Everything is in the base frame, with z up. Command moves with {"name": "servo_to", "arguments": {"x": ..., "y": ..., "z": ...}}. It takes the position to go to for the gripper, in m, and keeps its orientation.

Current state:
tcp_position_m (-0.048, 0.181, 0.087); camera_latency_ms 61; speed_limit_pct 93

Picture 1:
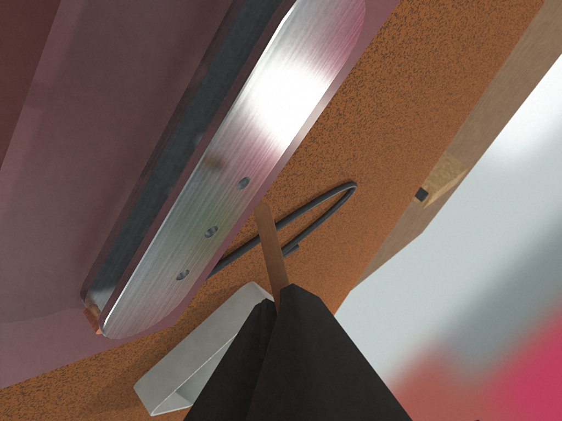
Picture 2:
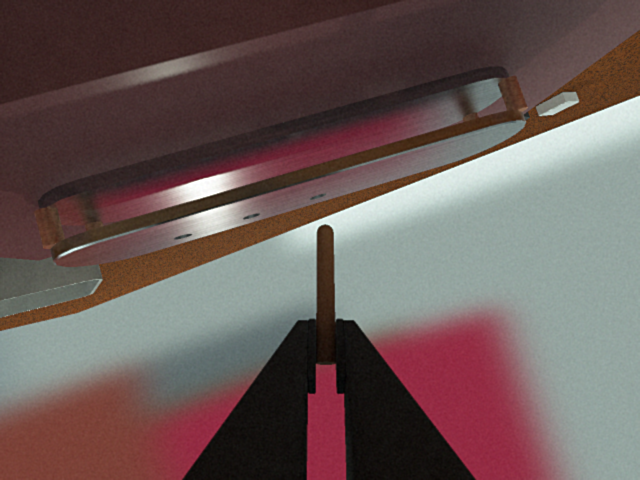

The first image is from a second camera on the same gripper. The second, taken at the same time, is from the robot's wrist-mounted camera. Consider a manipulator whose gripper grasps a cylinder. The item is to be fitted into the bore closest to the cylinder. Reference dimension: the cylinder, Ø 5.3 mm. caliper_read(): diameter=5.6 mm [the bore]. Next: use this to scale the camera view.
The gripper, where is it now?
(-0.048, 0.181, 0.087)
